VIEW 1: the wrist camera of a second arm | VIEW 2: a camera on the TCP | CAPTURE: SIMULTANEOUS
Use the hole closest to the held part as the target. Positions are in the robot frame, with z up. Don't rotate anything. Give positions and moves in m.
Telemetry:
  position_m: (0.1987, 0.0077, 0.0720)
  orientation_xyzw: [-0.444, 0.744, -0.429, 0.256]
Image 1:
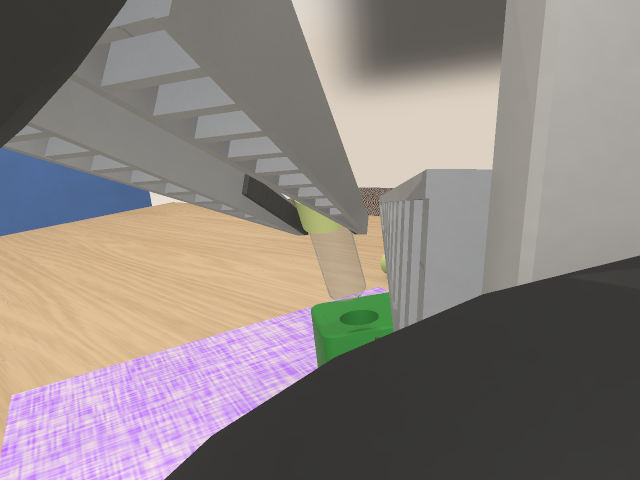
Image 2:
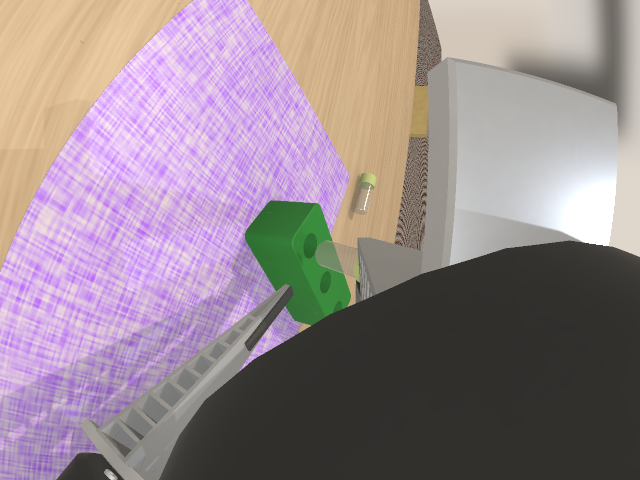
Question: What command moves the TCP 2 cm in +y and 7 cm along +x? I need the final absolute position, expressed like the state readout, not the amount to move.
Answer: (0.2687, 0.0277, 0.0720)

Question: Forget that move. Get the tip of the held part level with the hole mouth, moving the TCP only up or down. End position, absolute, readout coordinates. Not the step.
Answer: (0.1987, 0.0077, 0.0582)
